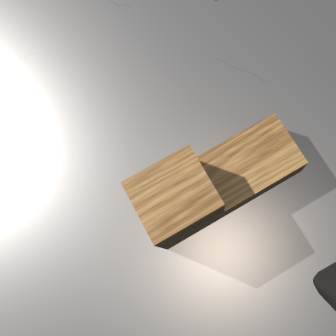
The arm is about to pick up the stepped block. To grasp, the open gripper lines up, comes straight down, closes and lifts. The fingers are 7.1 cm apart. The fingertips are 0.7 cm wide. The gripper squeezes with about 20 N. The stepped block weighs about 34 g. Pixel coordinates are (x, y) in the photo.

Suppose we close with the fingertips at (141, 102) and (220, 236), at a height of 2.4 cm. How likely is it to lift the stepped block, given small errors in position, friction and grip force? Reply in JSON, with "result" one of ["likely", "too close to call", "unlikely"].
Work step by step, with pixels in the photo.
Way in: clear.
The fingers overlap it by 1.5 cm from their tips.
Width at the pads: 2.8 cm
Once gripped, the pads press on it about 5° from head-on.
Weight: about 34 g
Center of mass: (206, 186), 0.7 cm horizontally from the middle of where it's gripped
The pads can hold that.
Answer: {"result": "likely"}
